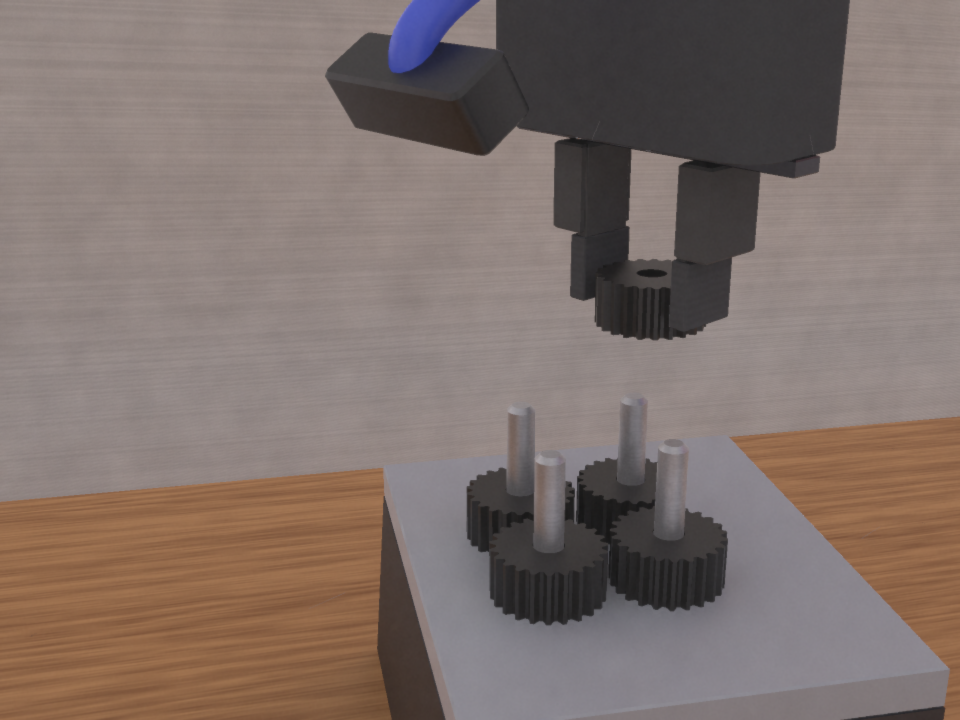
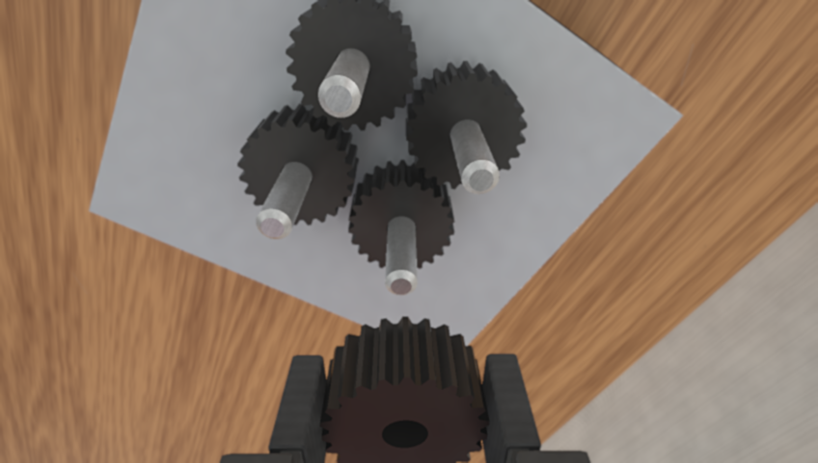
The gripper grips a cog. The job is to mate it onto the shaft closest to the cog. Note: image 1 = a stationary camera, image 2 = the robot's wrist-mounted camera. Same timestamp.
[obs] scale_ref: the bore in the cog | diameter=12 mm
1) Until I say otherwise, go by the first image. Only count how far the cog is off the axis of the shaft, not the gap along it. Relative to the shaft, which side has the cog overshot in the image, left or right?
Right

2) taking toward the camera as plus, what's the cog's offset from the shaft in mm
-7.1 mm

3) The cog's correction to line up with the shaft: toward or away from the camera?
Toward

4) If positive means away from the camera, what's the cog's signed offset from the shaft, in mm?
+7.1 mm
